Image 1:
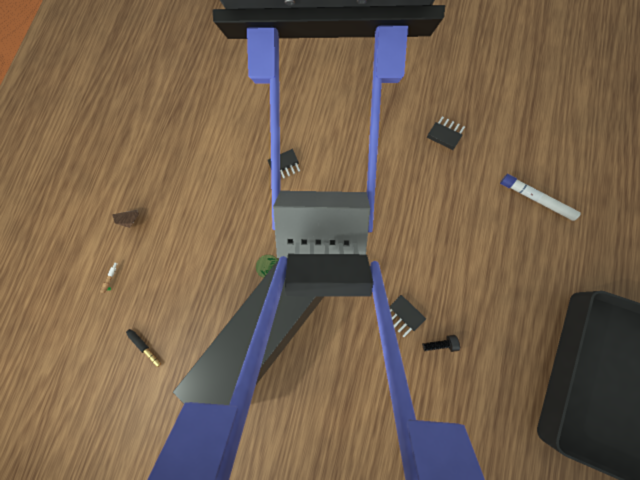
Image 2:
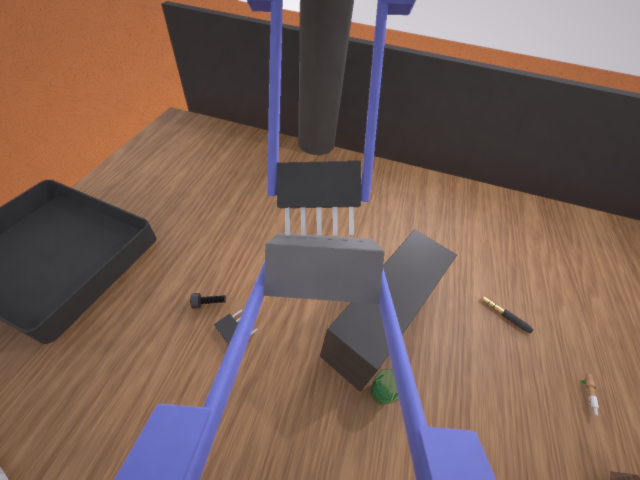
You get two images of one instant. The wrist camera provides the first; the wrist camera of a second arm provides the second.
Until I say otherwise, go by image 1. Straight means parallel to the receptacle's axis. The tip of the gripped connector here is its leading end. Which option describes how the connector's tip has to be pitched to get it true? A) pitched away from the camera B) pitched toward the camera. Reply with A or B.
A
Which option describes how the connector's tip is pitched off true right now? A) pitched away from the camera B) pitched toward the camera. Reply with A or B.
B
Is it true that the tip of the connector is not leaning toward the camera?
No
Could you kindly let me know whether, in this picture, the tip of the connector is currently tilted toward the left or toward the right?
The tip is tilted toward the left.
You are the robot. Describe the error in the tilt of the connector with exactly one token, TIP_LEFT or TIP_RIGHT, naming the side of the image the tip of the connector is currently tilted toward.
TIP_LEFT
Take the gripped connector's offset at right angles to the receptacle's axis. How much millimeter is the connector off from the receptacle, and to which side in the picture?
4.5 mm to the right
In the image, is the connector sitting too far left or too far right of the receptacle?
Right
